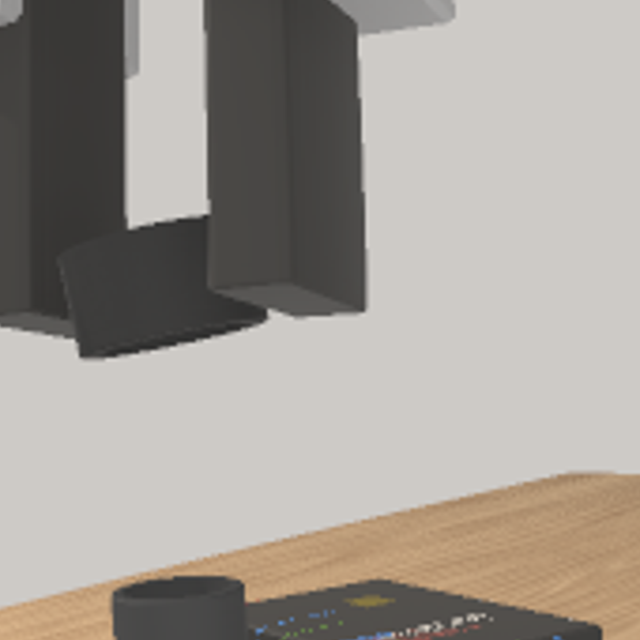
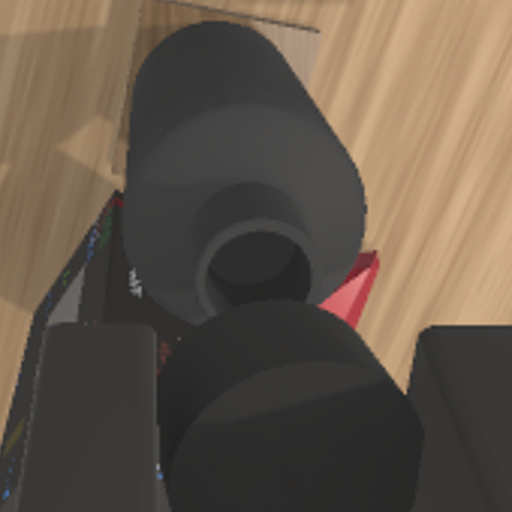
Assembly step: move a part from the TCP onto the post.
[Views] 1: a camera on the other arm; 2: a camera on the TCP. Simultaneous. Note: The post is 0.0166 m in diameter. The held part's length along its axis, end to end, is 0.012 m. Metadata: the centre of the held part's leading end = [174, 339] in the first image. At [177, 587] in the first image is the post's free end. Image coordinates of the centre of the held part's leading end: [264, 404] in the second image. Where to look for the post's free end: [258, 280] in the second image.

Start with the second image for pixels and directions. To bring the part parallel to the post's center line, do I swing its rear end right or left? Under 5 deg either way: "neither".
left
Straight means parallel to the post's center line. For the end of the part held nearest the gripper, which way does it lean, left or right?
right
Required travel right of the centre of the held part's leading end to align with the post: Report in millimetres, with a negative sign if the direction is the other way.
2.5
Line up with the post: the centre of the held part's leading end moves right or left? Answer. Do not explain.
right
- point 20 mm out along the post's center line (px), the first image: [163, 425]
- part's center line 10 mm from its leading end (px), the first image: [156, 259]
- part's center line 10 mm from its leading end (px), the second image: [291, 462]
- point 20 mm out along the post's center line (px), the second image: [277, 355]
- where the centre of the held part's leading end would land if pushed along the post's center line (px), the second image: [238, 281]
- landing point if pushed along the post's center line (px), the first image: [195, 588]
